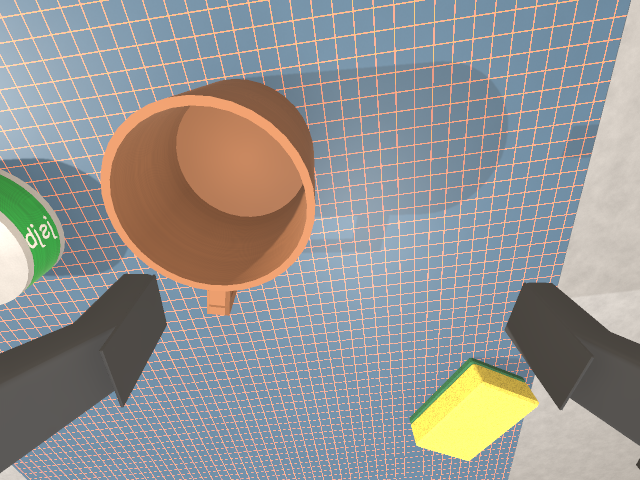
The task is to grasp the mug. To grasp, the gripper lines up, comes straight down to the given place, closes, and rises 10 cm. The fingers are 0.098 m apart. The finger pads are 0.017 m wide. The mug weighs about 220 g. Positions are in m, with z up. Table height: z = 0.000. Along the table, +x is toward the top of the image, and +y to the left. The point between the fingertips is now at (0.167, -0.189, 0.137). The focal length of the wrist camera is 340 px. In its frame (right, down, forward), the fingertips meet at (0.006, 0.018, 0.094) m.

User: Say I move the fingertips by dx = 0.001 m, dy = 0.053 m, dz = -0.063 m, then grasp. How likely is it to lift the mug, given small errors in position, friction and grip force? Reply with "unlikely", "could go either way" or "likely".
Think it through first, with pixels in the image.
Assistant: Open fingertips: (93, 207) and (321, 213)
Their height above the table: 0.074 m
Way in: clear.
The fingers overlap it by 0.006 m from their tips.
Width at the pads: 0.086 m
Once gripped, the pads press on it head-on.
Weight: about 220 g
Center of mass: (233, 182), 0.003 m horizontally from the middle of where it's gripped
The pads can hold that.
Answer: likely

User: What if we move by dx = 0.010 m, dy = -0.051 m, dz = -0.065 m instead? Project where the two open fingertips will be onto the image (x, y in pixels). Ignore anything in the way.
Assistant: (336, 183) and (559, 190)

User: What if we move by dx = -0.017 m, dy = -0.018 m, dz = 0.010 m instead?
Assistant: (226, 371) and (577, 375)

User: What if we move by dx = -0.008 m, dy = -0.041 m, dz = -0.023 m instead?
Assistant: (311, 274) and (586, 280)
